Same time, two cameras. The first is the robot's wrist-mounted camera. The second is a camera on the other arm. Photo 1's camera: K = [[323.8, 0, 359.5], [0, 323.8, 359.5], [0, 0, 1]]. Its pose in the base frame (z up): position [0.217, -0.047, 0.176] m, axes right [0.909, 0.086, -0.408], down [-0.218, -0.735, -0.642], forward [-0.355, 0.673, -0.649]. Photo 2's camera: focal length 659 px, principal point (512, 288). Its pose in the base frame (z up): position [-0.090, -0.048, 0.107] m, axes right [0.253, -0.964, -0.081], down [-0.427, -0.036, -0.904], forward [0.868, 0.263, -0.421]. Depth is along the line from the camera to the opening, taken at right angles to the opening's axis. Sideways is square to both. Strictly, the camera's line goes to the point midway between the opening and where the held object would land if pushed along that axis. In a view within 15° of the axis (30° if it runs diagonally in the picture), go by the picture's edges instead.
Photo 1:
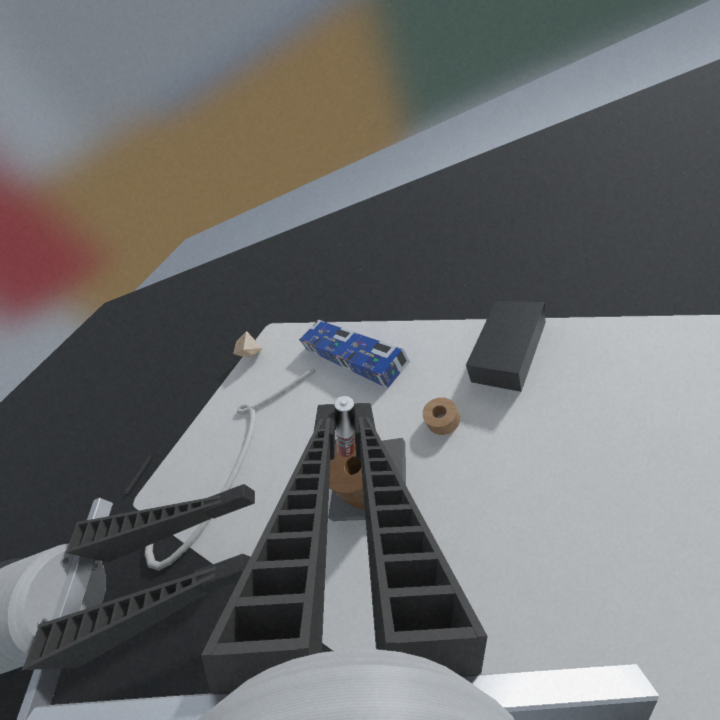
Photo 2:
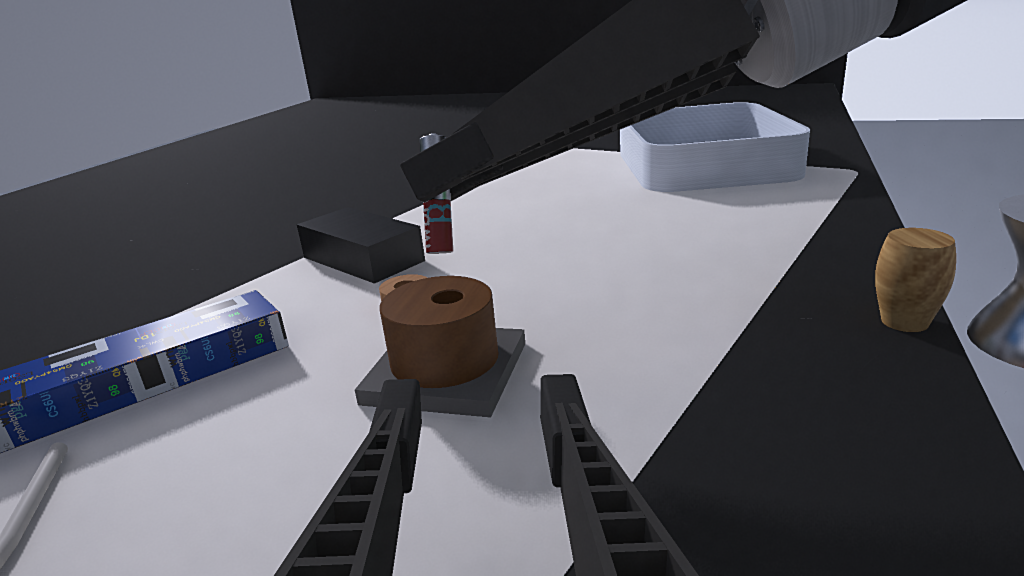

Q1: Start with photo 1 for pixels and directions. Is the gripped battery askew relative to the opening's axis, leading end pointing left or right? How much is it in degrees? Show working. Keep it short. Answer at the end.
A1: Leading end at (345, 449)
30 mm back along its center line: (344, 419)
If it were straight, that would be at (321, 424)
The difference has a component of 19.7 px right
At about 1.85 px/mm, that's 19.7 / 1.85 = 10.6 mm
Its tail end leans asin(10.6 / 30) = 21° that way, so its leading end points left
Answer: Left, 21°

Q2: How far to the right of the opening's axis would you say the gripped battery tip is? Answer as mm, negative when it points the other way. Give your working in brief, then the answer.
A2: Leading end at (345, 449), opening at (353, 465)
Gap along the axis ≈ 17.1 mm
Pushed straight in, it lands at (357, 461)
Its miss has a component of 5.3 px right
Scale that way ≈ 1.59 px/mm
Offset = 5.3 / 1.59 = 3.3 mm
Answer: +3.3
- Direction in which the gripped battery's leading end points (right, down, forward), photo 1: [-0.01, 0.74, 0.67]
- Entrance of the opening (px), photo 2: (447, 296)
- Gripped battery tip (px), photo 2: (439, 252)
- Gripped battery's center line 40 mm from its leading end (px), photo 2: (433, 148)
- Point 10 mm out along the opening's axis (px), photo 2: (444, 273)
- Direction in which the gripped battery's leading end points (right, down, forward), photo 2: [0.06, 1.00, 0.00]
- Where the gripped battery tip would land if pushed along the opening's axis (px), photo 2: (445, 293)

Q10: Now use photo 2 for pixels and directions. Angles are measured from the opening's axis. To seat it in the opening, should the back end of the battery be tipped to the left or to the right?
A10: left

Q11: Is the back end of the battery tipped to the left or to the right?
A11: right
